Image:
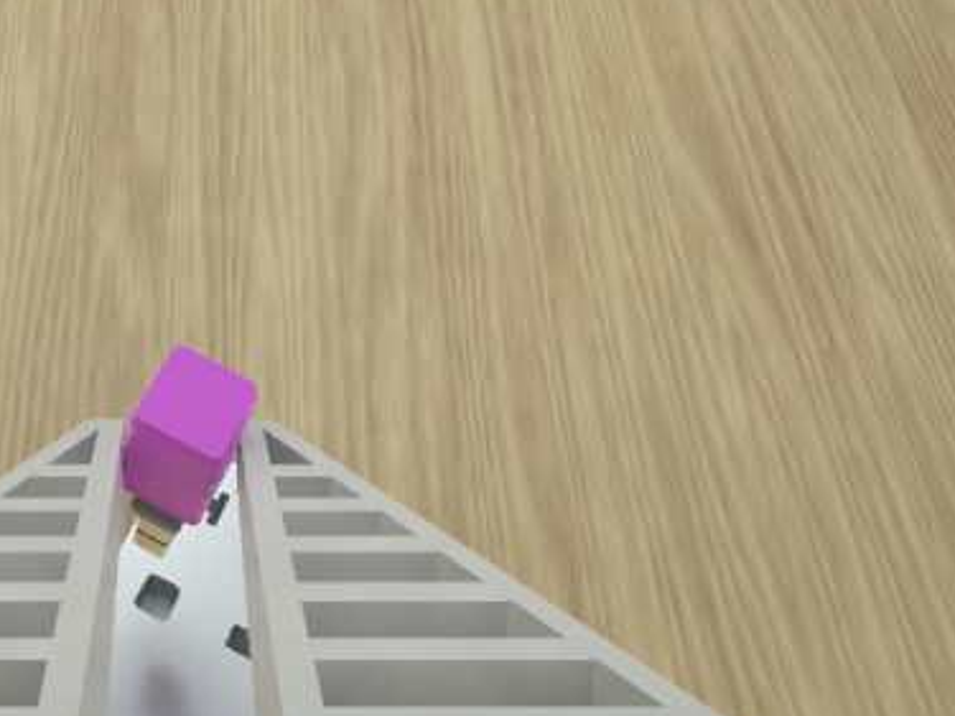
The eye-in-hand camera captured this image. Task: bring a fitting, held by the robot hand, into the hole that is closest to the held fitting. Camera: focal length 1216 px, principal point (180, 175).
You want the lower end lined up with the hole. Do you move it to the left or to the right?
right
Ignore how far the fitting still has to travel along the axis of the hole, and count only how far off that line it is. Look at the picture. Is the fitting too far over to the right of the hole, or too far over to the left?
left
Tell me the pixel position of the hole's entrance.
(157, 596)
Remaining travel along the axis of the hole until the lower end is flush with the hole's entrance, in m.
0.0238 m
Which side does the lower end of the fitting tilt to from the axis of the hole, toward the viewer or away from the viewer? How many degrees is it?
away, 2 degrees
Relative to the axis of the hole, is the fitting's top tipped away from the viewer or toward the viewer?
toward
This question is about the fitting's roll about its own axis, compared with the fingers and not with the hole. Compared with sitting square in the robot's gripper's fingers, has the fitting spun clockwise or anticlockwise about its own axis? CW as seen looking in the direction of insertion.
clockwise
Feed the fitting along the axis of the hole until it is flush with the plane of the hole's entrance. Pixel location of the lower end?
(152, 590)
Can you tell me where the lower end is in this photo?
(154, 536)
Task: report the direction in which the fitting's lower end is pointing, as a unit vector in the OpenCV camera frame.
[-0.12, 0.58, 0.81]
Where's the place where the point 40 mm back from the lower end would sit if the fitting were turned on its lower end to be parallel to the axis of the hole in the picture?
(161, 414)
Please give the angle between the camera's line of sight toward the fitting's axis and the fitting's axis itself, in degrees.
20 degrees
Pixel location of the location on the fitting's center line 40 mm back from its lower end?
(188, 429)
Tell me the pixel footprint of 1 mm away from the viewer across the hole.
6.0
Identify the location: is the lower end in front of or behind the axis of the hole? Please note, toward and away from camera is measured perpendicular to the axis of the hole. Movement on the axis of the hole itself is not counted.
behind
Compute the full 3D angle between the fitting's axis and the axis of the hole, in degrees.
6 degrees
